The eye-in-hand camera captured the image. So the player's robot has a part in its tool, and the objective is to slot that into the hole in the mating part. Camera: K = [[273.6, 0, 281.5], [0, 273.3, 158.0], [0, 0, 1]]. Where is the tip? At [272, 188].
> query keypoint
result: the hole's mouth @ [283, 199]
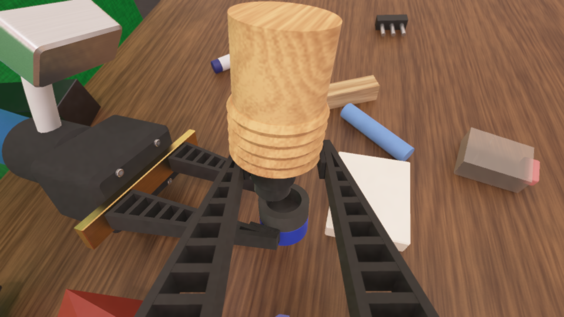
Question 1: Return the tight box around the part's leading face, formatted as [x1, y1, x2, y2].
[254, 176, 289, 201]

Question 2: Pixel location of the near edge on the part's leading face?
[272, 201]

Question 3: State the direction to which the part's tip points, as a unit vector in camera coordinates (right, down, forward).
[-0.07, 0.76, 0.64]

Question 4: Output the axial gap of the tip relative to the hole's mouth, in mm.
11.9 mm

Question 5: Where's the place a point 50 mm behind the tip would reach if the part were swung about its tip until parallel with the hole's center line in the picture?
[268, 102]

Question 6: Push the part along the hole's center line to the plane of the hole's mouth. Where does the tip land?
[273, 203]

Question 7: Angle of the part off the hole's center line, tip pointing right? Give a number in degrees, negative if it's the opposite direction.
-4.9

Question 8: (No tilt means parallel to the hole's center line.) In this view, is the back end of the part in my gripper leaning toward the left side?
No

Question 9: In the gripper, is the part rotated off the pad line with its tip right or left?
left

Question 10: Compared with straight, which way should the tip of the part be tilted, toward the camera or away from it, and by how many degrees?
Toward the camera, 3.3°

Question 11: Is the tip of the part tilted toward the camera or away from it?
away

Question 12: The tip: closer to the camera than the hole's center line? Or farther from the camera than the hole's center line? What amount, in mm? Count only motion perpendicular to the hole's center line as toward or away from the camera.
closer, 3.2 mm

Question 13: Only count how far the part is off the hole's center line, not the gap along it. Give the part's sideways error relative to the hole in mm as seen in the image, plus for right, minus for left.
-6.0 mm

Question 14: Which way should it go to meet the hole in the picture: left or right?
Right
